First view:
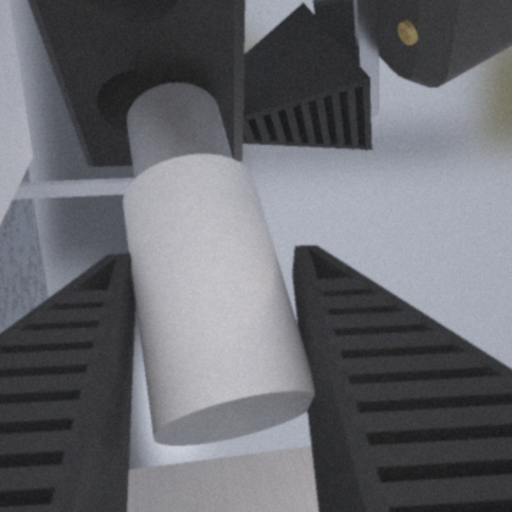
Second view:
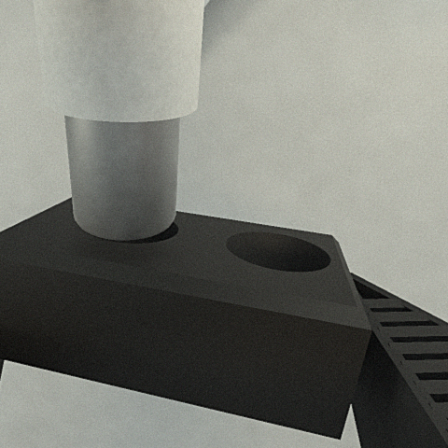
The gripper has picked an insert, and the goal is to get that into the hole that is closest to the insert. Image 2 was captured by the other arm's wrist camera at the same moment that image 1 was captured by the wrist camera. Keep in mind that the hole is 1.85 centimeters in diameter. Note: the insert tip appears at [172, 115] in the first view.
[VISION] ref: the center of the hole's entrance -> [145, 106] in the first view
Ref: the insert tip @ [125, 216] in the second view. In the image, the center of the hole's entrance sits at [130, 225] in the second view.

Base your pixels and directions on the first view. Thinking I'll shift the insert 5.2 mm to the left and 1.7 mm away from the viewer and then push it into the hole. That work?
Not yet. Tilt the insert's rear end 10 degrees to the left, pivoting on its tip. Then make that move, and slide it straight in.
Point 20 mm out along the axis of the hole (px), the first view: [140, 189]
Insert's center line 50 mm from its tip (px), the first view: [227, 372]
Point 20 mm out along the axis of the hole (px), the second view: [135, 116]
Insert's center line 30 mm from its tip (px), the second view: [121, 23]
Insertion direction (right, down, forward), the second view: [-0.09, 0.94, 0.34]
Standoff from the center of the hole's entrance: 3.5 mm
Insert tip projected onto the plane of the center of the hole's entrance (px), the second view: [124, 235]
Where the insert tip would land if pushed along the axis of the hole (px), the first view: [173, 102]
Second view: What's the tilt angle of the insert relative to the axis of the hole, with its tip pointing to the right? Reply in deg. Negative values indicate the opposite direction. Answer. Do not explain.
3
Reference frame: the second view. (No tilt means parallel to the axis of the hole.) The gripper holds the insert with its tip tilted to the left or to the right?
The tip is tilted to the right.
